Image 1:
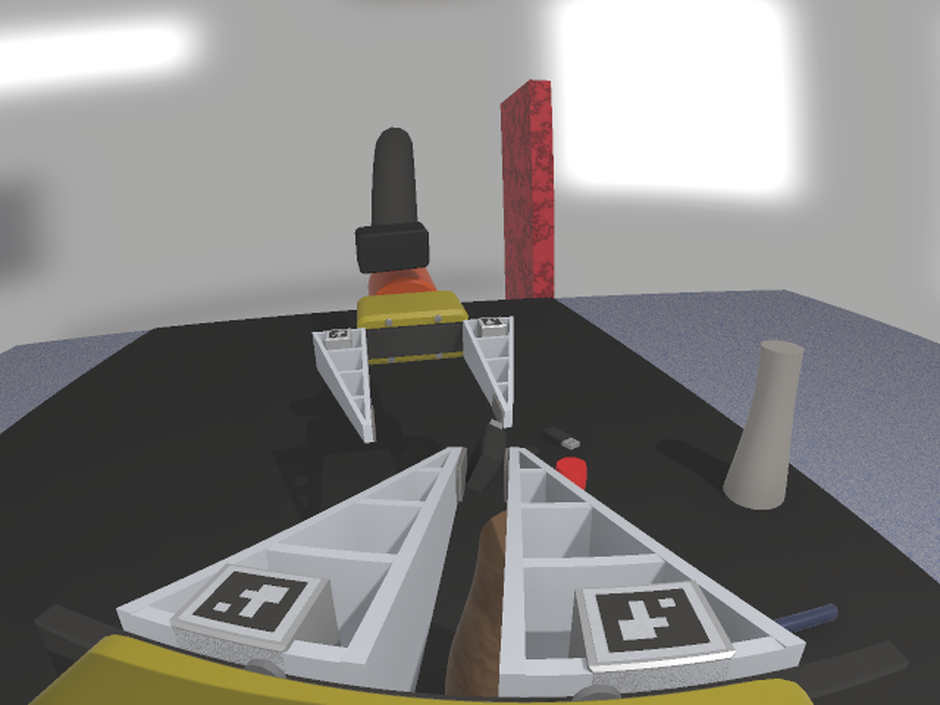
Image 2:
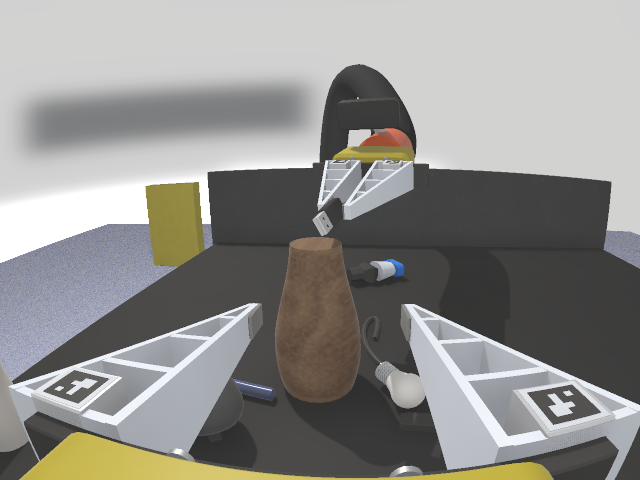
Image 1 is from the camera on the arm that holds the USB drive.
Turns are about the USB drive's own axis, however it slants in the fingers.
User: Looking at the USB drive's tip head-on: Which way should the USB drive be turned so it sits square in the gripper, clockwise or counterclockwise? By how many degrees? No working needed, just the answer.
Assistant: Clockwise, 26°
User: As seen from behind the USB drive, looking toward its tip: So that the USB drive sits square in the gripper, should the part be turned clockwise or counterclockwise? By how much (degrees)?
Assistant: Counterclockwise, 26°
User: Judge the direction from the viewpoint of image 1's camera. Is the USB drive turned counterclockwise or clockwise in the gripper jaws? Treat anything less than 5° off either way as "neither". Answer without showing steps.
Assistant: Clockwise
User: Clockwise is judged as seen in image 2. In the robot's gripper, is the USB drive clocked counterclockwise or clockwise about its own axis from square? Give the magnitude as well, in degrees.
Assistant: Counterclockwise, 26°
